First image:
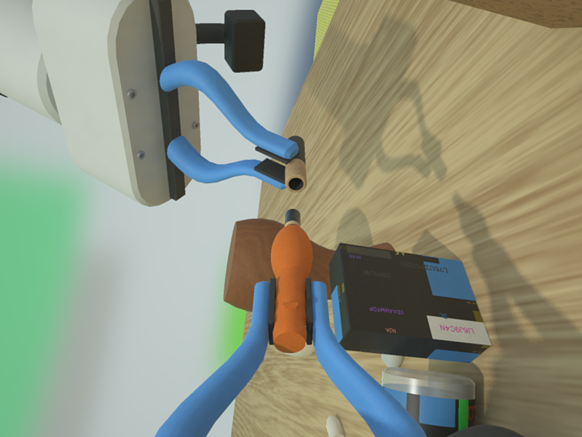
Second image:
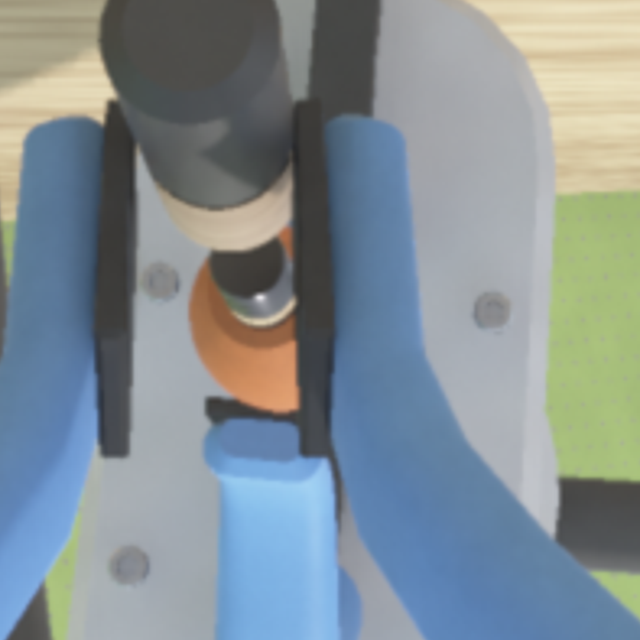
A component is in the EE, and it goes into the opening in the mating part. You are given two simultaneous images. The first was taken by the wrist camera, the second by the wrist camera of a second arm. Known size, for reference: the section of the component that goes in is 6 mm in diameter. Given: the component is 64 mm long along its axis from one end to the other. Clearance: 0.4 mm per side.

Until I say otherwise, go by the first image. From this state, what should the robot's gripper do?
Swing the component's tail end 3° further from the camera, pivoting on its tip. Shift the component 1.5 mm to the right. Then guide it straight in.
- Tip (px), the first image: [292, 214]
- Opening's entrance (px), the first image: [295, 184]
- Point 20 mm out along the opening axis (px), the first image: [296, 211]
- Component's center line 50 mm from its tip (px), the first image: [290, 307]
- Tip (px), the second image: [247, 260]
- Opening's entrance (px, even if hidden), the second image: [231, 179]
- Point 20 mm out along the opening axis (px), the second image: [246, 234]
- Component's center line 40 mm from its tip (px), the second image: [291, 346]
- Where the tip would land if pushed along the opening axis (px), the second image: [229, 202]
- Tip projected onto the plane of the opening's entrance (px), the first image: [292, 184]
